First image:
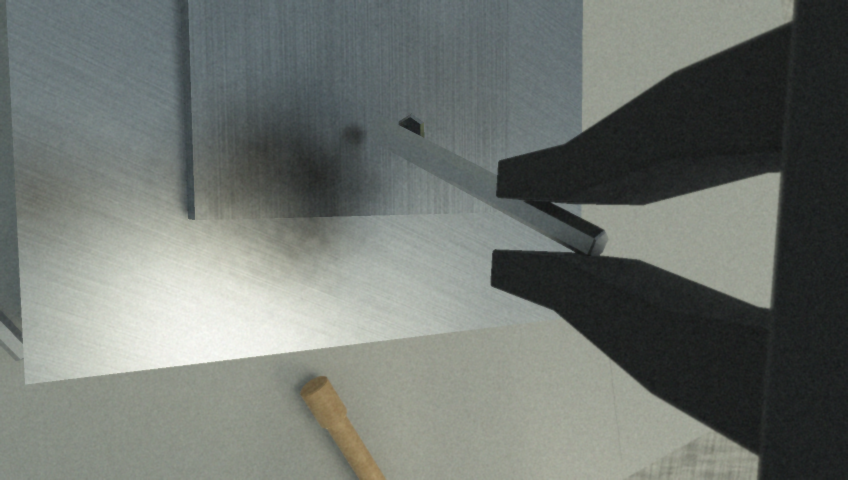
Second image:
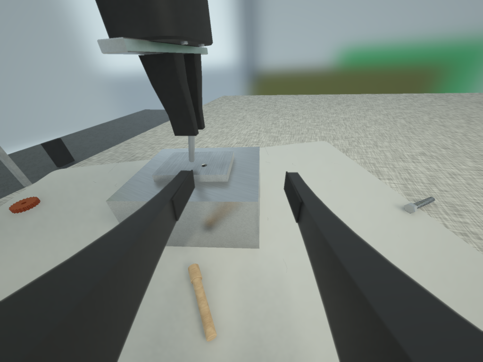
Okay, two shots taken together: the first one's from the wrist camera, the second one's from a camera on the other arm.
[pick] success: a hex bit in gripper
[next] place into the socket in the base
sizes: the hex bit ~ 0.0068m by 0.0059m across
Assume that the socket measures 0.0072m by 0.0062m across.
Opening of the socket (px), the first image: (411, 130)
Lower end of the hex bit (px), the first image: (376, 128)
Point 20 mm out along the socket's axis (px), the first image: (449, 123)
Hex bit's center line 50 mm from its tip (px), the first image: (534, 211)
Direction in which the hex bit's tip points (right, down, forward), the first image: [-0.69, -0.44, 0.57]
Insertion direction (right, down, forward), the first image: [-0.48, -0.06, 0.88]
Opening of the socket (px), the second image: (204, 165)
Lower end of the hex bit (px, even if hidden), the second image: (191, 160)
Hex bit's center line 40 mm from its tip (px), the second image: (191, 137)
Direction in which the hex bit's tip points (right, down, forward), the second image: [-0.24, 0.49, 0.84]
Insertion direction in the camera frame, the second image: [0.06, 0.83, 0.55]
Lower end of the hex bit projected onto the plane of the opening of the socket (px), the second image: (193, 165)
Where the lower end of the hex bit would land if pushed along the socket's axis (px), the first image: (364, 130)
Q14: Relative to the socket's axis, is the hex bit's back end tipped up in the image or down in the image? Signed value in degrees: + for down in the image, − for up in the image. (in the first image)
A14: 27
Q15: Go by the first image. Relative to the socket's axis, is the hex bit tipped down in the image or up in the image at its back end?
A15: Down
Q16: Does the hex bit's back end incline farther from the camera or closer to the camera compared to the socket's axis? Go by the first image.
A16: Farther
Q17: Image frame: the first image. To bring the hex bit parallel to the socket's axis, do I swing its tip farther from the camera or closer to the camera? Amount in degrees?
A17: Farther, 15 deg
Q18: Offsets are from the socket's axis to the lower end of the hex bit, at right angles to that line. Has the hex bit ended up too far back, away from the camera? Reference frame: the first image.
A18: No
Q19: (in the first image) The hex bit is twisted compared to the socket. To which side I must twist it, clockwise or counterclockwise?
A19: Counterclockwise
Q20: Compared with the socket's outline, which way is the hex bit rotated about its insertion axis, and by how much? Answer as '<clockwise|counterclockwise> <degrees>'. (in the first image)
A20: clockwise 5
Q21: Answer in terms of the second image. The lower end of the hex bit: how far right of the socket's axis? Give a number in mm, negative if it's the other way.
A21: -13.1
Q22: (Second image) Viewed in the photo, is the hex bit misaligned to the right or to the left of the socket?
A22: Left
